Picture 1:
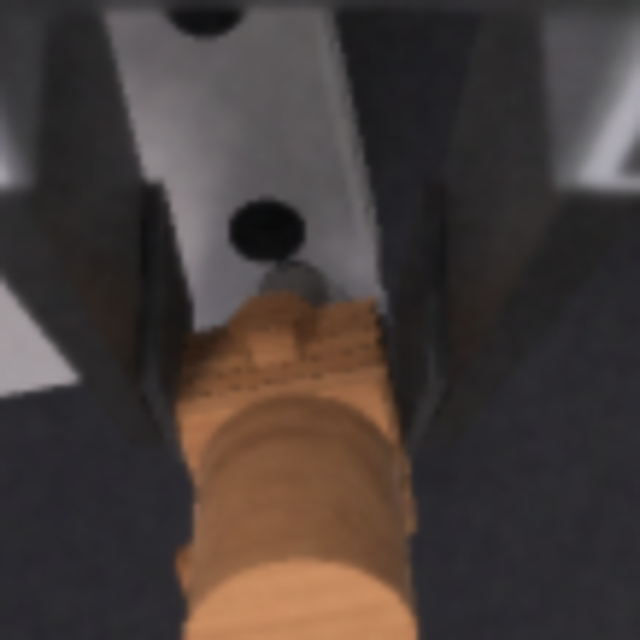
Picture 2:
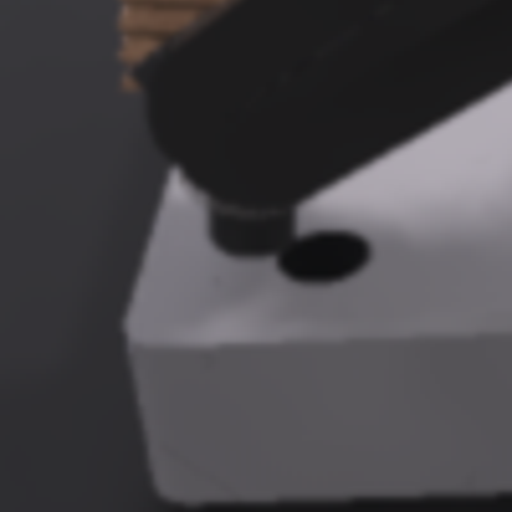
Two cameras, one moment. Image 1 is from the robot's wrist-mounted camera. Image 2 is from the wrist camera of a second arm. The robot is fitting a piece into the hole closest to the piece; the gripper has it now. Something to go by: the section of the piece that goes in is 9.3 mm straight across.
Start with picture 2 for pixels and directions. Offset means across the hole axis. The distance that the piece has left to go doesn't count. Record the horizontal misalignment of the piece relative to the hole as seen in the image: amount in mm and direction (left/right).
7.0 mm left

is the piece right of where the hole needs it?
no

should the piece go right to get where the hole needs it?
yes

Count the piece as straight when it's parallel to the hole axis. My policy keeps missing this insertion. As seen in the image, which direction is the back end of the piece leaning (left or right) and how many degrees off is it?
Right, 7 degrees
